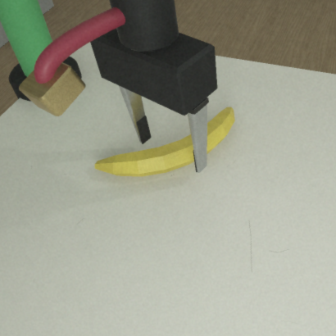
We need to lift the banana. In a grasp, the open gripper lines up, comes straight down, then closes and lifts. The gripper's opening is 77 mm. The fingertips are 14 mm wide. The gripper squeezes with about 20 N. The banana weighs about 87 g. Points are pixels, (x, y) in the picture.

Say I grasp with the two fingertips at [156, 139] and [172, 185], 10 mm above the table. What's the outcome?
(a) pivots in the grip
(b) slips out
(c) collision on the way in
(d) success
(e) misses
d
